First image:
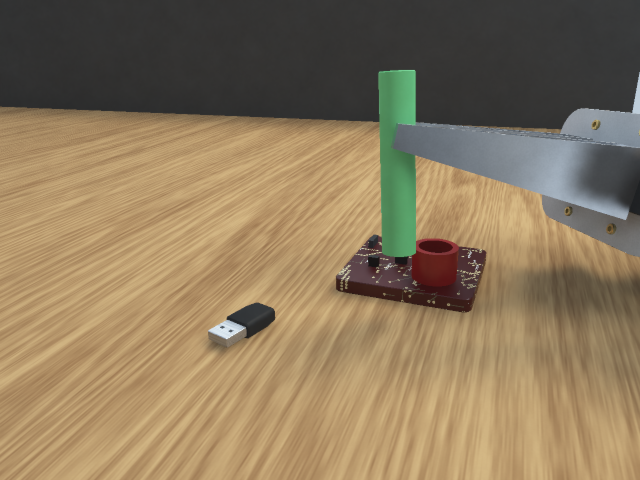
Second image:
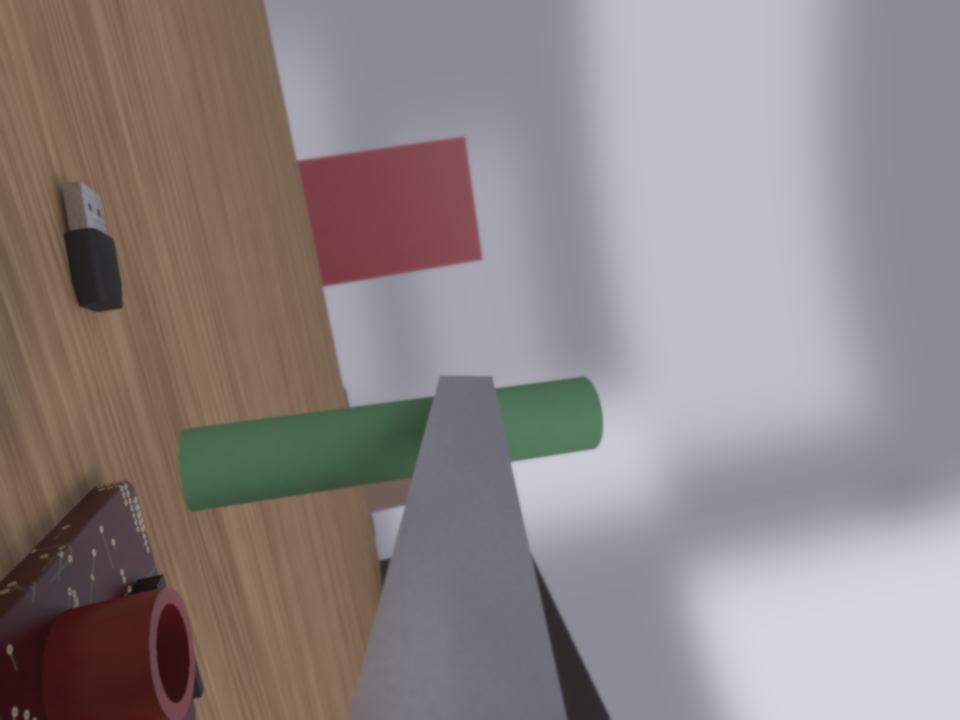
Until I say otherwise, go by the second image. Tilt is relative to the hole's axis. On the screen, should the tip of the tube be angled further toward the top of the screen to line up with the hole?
No
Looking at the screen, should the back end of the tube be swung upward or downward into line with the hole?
upward
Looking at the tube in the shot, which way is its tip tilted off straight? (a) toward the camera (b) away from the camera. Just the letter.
a
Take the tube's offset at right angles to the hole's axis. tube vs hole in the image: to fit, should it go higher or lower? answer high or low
low
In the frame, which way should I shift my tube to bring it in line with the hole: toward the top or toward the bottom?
bottom
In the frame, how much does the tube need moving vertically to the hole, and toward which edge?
32 mm, toward the bottom edge
